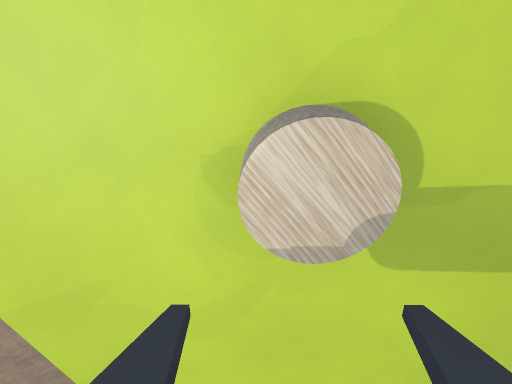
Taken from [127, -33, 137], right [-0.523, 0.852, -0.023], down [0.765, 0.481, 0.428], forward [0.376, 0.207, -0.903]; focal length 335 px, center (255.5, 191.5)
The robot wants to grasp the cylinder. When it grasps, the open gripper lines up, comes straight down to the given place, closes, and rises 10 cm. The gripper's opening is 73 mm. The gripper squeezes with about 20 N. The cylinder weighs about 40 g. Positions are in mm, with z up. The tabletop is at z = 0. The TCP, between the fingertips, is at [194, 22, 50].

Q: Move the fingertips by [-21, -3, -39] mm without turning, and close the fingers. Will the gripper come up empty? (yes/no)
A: no

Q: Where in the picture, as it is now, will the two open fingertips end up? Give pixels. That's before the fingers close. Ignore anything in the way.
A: [225, 207] and [399, 206]

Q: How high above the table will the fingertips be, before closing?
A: 12 mm

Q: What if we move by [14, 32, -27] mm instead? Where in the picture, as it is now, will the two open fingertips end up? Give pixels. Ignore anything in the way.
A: [250, 313] and [413, 314]

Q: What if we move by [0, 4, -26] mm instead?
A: [211, 266] and [387, 266]

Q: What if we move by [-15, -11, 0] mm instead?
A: [180, 267] and [408, 266]

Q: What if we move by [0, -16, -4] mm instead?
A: [151, 281] and [363, 281]
